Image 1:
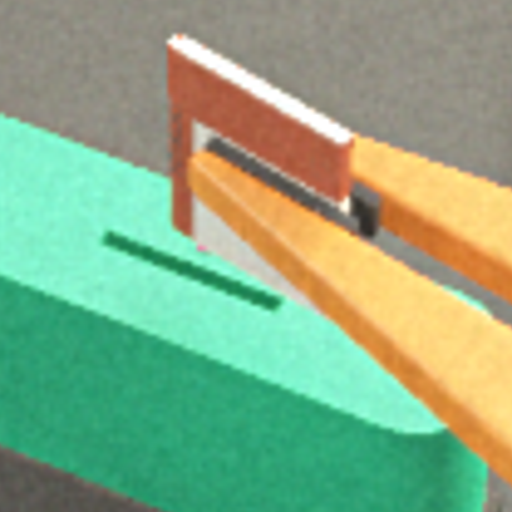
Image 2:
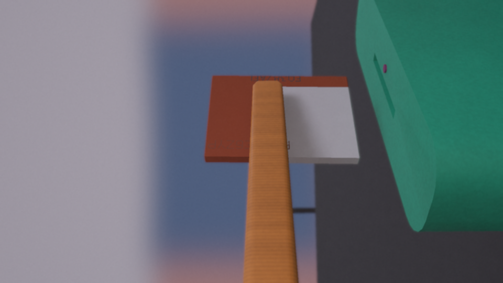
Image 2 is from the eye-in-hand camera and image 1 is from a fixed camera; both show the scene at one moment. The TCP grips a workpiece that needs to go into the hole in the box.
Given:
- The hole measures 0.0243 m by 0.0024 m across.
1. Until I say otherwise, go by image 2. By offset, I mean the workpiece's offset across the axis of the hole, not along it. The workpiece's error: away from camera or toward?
Toward the camera.
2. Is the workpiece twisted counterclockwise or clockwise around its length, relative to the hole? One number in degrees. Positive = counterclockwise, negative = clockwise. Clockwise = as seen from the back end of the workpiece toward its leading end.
-11
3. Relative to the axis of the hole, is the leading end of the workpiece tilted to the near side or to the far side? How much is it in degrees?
Far side, 1 deg
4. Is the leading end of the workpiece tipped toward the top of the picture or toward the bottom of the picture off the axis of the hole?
Down
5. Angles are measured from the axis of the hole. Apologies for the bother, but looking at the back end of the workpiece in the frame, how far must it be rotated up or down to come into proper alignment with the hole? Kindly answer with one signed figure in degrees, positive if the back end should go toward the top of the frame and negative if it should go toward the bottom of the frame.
-2°
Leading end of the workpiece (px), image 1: (256, 271)
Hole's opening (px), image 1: (191, 271)
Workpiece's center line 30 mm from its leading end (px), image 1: (260, 100)
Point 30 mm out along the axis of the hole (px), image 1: (185, 111)
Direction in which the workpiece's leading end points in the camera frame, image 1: [-0.06, 0.47, 0.88]
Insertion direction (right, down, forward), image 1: [-0.05, 0.45, 0.89]
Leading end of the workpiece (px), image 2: (352, 117)
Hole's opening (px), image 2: (383, 83)
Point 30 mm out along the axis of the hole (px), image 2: (255, 85)
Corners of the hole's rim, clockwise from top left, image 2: (374, 52), (395, 110), (393, 119), (373, 60)
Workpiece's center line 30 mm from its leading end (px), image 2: (217, 116)
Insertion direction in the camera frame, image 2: [1.00, -0.02, -0.04]
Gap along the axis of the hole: 0.0084 m
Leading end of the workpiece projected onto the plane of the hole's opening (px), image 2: (390, 116)
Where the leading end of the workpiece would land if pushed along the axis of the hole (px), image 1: (257, 313)
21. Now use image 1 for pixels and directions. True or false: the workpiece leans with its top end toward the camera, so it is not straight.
False
